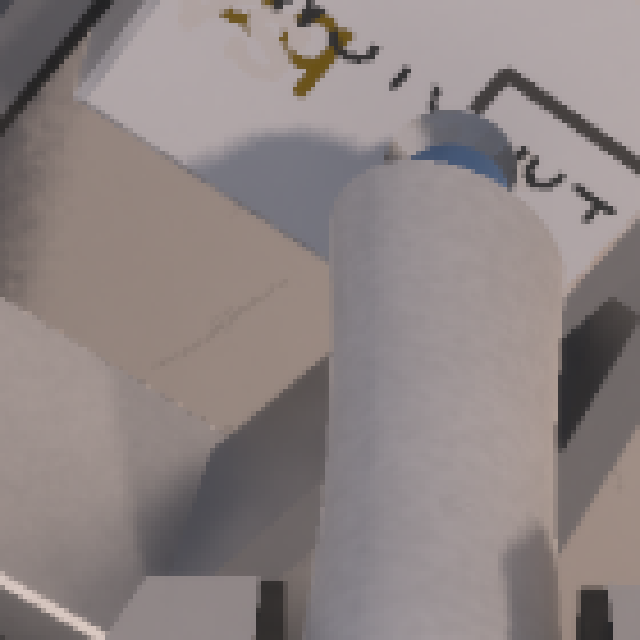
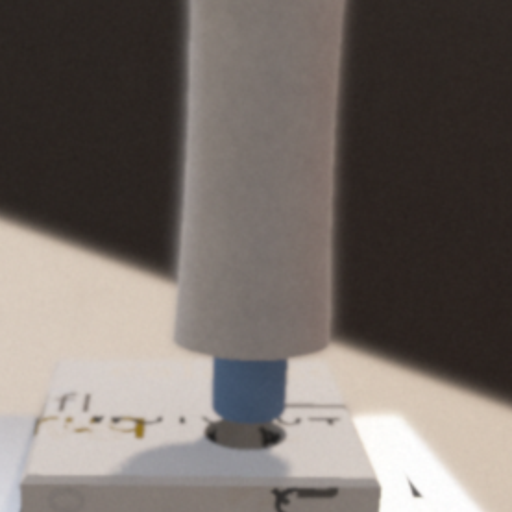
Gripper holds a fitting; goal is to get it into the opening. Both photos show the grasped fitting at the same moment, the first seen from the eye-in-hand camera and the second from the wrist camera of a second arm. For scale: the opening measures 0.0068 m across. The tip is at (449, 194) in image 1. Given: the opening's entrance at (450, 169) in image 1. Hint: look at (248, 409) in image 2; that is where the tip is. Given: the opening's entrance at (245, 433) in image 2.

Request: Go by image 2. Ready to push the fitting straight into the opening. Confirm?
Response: Yes. It's lined up and straight, so slide it straight in.
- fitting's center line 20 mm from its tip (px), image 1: (442, 426)
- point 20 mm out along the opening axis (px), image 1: (443, 392)
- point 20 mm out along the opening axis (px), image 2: (255, 184)
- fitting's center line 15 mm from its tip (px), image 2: (256, 224)
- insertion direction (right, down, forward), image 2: [0.00, 0.92, 0.39]
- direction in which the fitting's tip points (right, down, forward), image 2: [0.00, 0.92, 0.39]
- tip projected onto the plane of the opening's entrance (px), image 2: (247, 433)
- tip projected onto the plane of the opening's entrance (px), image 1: (450, 173)
